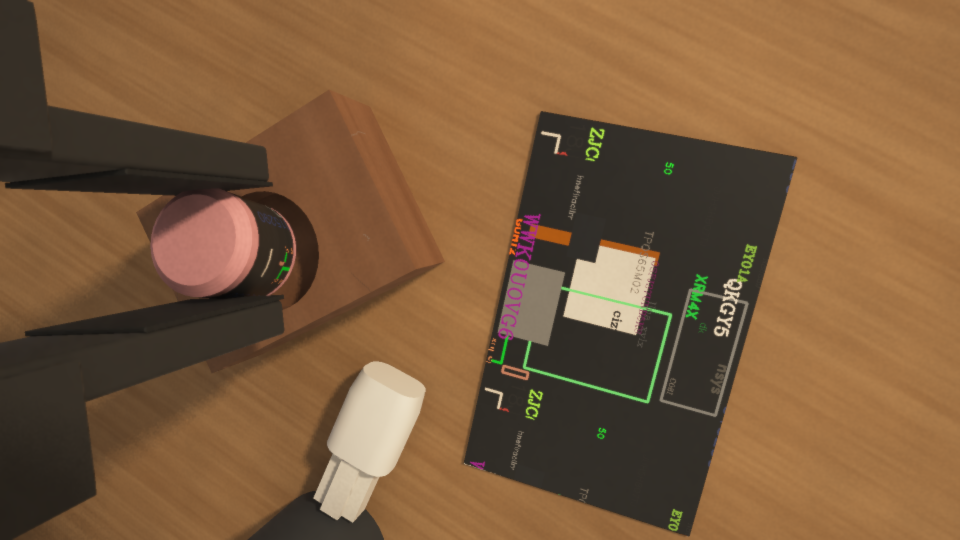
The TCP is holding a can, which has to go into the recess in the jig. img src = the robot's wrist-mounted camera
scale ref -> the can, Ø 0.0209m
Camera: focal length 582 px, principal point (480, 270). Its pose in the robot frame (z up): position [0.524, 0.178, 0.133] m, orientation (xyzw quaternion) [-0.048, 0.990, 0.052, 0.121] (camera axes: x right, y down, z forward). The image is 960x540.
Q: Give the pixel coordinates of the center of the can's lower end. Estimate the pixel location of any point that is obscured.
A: (255, 253)

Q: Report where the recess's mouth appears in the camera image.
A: (264, 252)

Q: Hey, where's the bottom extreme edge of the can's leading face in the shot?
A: (257, 291)

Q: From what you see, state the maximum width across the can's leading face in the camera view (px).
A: 77

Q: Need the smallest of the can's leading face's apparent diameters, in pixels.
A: 70

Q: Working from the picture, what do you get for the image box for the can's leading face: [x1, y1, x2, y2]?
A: [220, 215, 291, 291]

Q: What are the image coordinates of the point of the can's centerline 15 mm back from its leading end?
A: (213, 244)

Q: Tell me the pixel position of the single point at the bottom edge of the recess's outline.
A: (271, 311)

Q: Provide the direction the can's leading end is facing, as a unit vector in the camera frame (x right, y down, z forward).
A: [0.16, 0.09, 0.98]

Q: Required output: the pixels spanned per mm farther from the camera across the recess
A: 4.0

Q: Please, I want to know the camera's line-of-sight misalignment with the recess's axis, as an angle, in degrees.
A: 35

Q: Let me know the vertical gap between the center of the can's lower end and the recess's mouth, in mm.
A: 2

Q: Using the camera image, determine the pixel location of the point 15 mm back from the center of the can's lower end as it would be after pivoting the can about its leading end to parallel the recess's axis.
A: (208, 258)

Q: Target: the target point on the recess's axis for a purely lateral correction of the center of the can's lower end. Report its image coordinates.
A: (259, 252)

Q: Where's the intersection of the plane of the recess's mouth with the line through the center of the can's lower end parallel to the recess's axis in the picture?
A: (260, 252)

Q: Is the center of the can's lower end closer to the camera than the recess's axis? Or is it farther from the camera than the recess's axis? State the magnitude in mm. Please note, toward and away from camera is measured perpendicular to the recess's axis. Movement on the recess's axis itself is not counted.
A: 1 mm farther

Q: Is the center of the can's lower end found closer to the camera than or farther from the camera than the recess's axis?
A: farther

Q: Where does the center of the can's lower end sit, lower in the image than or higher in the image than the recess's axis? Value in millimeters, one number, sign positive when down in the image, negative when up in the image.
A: 0

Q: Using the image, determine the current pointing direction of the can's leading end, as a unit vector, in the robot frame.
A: [0.06, 0.19, -0.98]

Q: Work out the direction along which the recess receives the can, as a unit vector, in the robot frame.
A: [0.00, 0.00, -1.00]

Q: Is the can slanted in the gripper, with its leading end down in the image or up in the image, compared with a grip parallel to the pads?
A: down

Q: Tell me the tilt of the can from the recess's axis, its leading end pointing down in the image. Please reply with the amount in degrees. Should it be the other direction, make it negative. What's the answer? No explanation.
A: 10

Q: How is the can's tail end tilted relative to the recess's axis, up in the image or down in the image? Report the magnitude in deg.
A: 10° up

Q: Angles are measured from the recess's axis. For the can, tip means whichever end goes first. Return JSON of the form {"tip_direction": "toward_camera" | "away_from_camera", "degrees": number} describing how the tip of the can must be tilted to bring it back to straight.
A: {"tip_direction": "toward_camera", "degrees": 6}

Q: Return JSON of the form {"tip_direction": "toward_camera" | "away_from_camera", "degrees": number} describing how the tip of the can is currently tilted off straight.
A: {"tip_direction": "away_from_camera", "degrees": 6}
